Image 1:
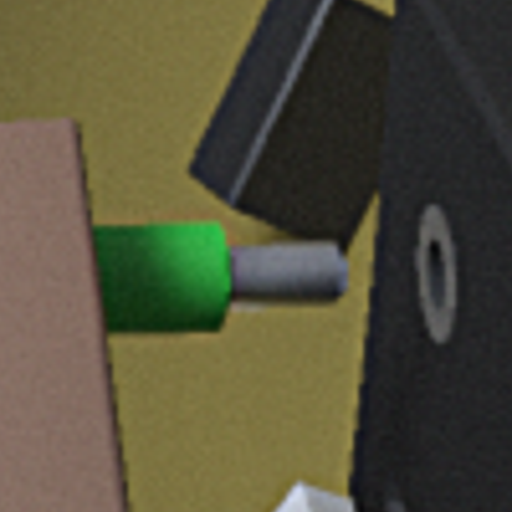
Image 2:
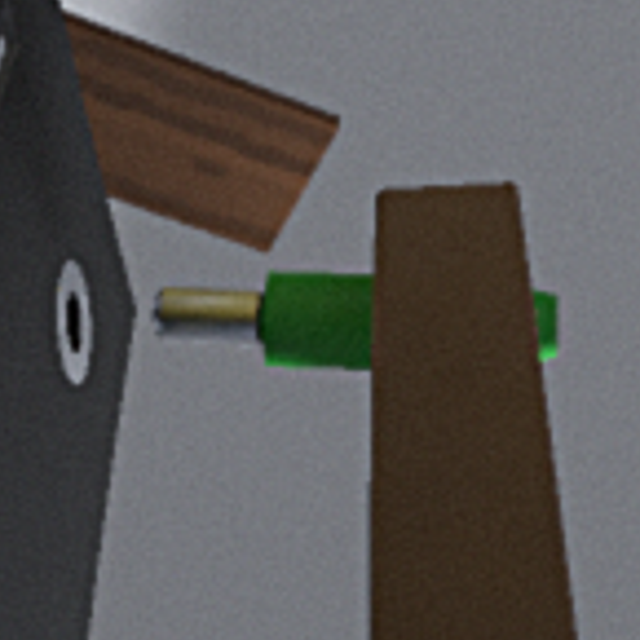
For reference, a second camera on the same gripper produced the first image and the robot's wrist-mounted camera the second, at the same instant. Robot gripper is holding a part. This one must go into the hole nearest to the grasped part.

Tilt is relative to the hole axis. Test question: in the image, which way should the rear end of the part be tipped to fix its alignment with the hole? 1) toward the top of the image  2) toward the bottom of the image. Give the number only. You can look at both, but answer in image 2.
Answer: 1

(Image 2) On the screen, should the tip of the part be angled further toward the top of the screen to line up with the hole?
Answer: No

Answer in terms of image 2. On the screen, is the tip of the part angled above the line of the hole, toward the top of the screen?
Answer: Yes

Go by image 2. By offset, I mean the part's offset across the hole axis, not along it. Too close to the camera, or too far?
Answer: Too far.

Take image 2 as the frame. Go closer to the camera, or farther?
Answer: Closer.
